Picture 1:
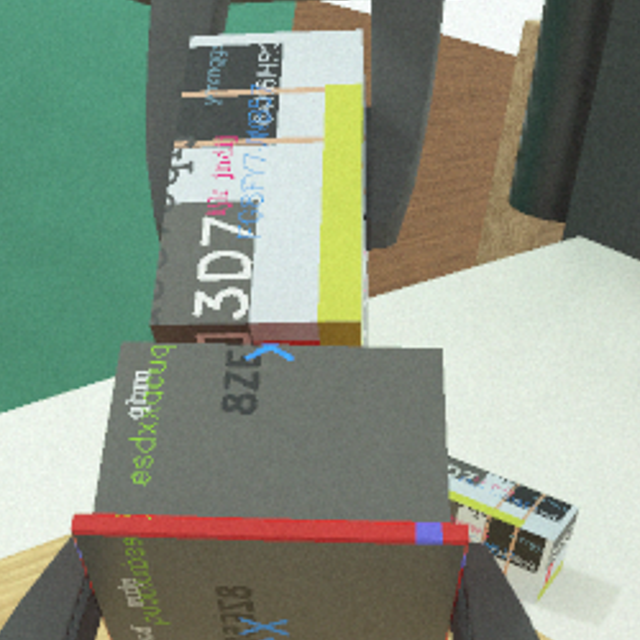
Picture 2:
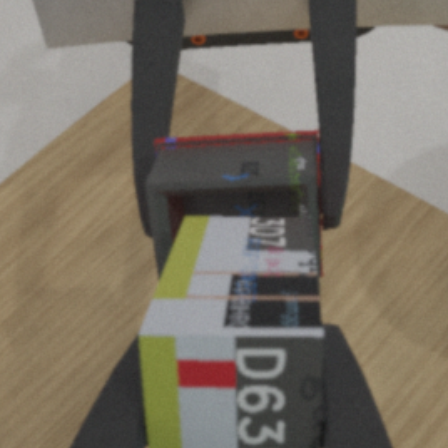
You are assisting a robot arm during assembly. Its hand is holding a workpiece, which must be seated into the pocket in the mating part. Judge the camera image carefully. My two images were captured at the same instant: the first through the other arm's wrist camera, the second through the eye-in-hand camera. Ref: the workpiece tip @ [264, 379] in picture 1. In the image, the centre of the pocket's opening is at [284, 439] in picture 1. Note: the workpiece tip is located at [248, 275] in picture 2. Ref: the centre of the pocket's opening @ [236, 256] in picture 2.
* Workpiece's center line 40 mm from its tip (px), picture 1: [279, 141]
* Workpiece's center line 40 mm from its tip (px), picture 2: [236, 377]
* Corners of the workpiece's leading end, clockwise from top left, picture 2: [185, 216], [310, 217], [308, 330], [189, 329]
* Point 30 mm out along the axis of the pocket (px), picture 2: [226, 336]
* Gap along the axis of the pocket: 8.8 mm
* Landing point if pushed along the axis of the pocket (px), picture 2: [249, 254]
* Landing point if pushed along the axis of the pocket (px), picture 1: [260, 438]
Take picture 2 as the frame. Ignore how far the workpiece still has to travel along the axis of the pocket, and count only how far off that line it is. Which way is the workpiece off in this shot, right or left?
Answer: It's off to the right.
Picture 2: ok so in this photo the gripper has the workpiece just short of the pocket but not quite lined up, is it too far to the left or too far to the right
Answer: too far to the right
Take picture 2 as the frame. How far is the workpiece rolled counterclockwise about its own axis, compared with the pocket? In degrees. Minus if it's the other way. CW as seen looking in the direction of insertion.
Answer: -4
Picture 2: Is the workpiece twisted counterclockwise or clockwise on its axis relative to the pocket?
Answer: Clockwise
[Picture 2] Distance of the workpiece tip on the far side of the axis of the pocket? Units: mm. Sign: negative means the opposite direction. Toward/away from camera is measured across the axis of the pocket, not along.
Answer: -0.6
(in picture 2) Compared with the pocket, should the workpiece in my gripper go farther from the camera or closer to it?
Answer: It should go farther from the camera.
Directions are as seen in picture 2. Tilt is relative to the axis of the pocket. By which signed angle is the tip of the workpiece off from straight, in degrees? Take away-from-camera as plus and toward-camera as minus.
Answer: +7°
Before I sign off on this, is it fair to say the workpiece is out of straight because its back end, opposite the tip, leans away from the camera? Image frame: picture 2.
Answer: No
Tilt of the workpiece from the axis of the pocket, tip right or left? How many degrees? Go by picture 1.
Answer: Right, 1°
